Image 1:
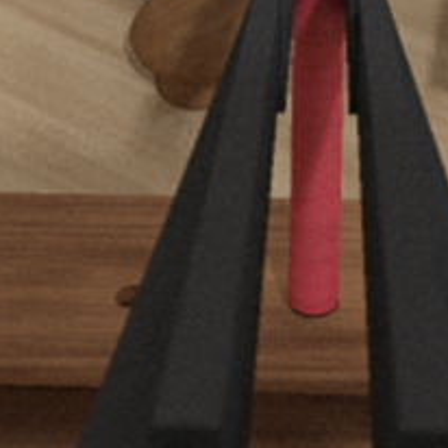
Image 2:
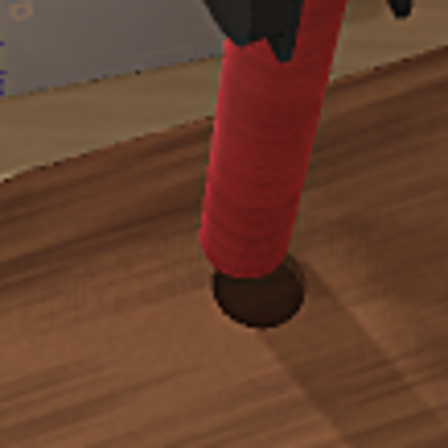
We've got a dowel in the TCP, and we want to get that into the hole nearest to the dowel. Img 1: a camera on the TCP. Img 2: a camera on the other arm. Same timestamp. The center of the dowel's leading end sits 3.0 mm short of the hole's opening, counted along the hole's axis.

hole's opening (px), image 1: [313, 300]
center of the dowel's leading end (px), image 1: [313, 298]
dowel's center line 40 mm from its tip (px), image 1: [318, 53]
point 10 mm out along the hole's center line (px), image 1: [312, 243]
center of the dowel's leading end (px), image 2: [244, 236]
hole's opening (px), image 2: [259, 284]
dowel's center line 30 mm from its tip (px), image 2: [275, 70]
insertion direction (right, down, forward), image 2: [-0.09, 0.42, 0.90]
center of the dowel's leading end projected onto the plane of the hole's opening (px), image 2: [241, 251]
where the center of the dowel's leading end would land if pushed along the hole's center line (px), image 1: [313, 315]

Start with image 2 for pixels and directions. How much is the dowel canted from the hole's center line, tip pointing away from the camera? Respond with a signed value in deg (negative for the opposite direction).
2.4

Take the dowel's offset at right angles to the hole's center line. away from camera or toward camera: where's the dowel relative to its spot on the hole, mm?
away from camera, 3 mm

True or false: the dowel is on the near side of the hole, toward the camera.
False

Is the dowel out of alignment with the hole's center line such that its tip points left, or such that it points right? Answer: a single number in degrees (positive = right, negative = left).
0.7

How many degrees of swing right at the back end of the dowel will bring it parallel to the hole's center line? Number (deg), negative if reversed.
0.7
